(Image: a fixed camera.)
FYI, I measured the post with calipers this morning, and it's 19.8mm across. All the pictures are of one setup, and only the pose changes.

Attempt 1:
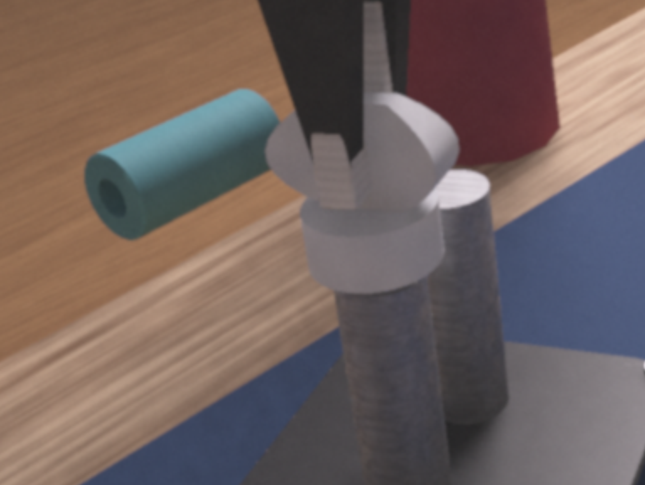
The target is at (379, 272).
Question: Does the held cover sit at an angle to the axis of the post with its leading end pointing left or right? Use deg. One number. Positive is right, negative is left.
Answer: 0
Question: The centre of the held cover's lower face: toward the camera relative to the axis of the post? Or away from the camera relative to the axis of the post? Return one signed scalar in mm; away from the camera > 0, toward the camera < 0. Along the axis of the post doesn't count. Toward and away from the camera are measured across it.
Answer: 0.0
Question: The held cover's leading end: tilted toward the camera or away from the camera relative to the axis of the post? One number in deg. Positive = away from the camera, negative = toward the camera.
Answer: 0
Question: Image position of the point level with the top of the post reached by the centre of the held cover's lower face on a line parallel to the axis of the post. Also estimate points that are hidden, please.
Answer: (379, 272)

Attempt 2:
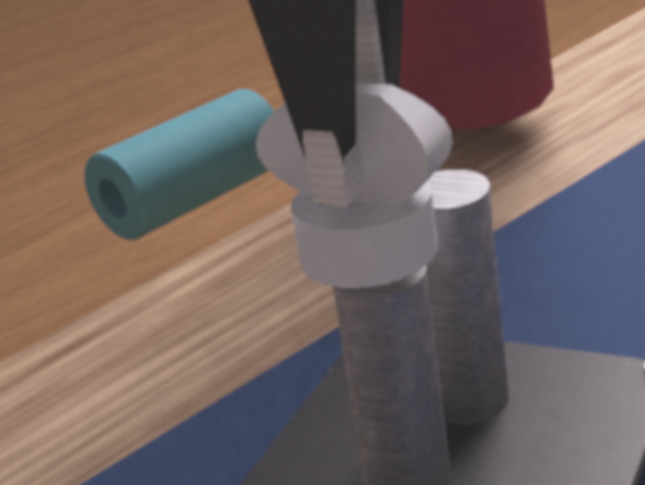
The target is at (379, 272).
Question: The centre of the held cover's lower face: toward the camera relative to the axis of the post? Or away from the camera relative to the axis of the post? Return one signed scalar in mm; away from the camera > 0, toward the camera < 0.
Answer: -2.8
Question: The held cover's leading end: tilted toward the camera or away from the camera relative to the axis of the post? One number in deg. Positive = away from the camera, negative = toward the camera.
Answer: -1
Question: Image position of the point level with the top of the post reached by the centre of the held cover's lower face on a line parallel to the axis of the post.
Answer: (373, 279)

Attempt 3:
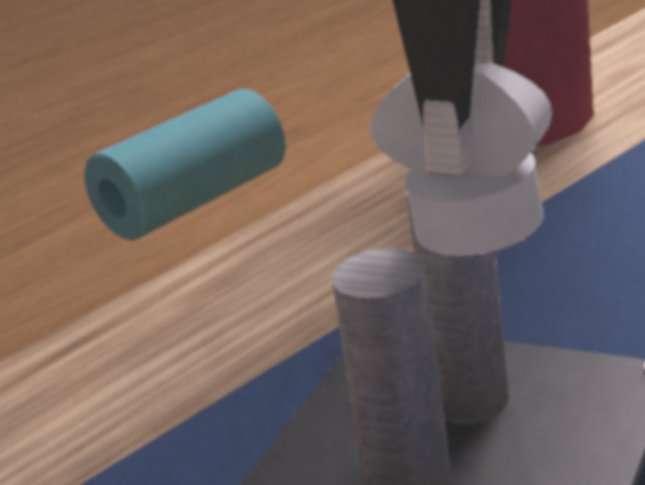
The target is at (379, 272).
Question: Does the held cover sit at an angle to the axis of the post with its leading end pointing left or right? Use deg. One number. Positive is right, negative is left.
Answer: 4
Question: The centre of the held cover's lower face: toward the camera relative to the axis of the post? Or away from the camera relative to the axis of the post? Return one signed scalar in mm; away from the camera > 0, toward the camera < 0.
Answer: 11.3
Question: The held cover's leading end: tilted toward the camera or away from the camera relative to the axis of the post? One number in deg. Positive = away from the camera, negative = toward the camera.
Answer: -2
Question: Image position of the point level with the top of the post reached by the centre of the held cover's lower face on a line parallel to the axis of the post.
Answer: (480, 232)

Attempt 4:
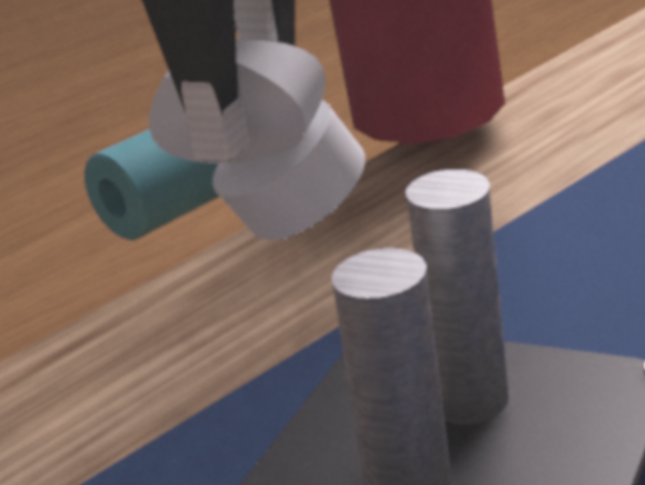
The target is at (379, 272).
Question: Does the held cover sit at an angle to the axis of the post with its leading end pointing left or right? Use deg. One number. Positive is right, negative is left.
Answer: 26
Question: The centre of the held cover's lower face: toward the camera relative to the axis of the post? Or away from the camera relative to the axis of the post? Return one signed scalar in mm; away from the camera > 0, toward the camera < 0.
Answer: 8.5
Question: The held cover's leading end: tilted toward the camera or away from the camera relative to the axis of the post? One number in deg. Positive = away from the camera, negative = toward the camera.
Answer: 5
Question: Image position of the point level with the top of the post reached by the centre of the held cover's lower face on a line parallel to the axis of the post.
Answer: (319, 262)

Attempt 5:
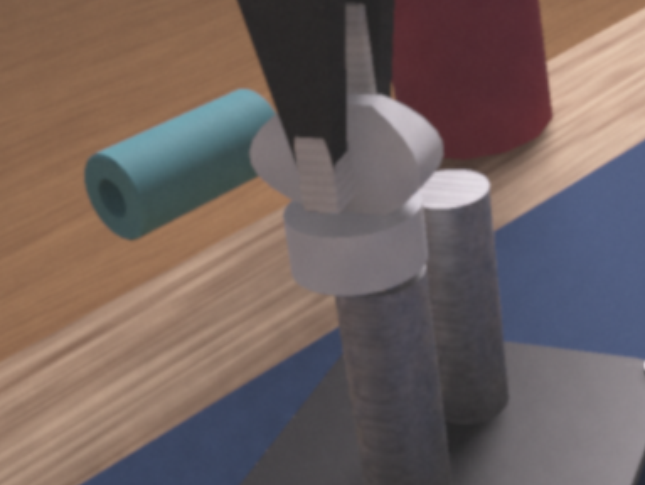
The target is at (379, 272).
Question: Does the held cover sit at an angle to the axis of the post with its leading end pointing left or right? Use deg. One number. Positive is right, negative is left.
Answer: -1
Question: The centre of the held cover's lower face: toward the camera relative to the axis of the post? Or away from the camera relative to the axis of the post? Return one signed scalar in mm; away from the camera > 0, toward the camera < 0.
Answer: -0.2
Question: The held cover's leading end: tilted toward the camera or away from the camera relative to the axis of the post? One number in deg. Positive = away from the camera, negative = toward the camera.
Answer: -2
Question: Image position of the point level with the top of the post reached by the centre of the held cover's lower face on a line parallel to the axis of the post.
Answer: (362, 275)

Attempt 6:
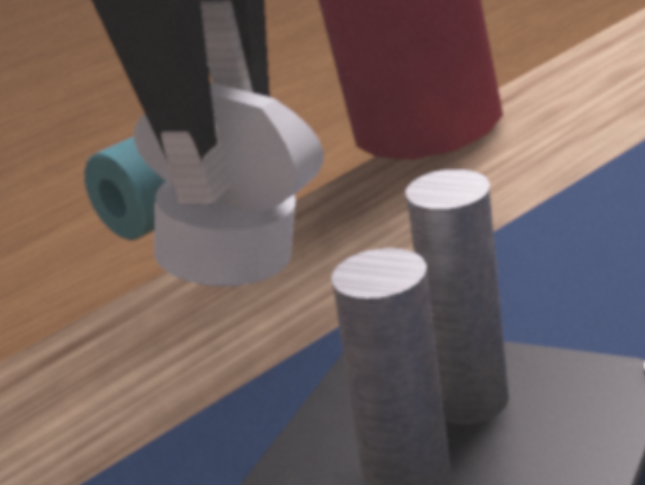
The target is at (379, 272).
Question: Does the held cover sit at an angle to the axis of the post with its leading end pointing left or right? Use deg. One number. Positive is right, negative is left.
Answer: -12
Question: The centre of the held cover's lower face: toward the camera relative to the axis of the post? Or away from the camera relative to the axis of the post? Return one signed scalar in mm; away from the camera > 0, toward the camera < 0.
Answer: 14.3
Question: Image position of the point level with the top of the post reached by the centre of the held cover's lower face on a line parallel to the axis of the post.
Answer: (226, 267)
